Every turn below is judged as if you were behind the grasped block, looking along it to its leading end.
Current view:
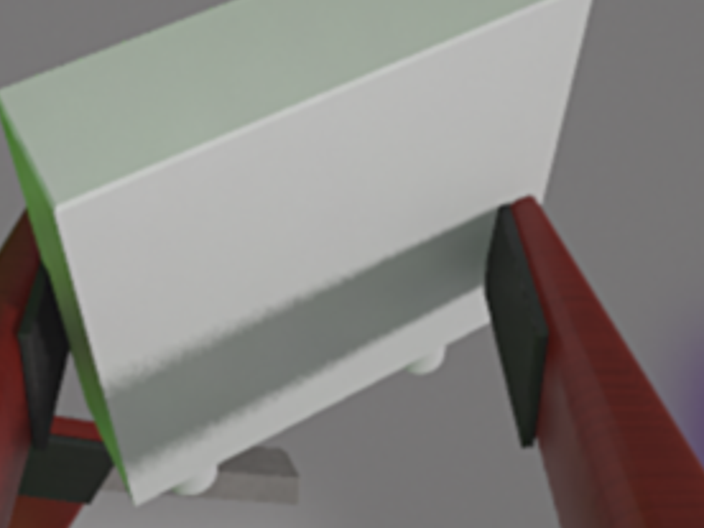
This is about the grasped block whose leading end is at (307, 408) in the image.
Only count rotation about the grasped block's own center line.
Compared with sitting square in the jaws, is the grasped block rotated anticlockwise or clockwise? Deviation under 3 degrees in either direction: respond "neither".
anticlockwise
